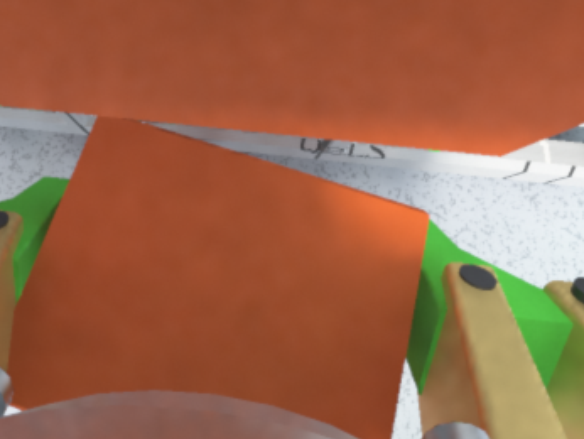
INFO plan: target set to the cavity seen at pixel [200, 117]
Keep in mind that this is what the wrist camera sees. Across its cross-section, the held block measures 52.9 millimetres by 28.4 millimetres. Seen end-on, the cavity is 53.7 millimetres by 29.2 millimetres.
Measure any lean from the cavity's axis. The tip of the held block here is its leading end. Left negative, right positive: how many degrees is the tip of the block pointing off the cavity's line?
12°
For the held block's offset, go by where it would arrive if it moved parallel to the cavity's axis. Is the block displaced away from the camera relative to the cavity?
No
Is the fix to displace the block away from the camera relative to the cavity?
Yes
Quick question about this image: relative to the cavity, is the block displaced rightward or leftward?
It's displaced rightward.
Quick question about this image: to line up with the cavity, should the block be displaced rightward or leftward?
It should be displaced leftward.
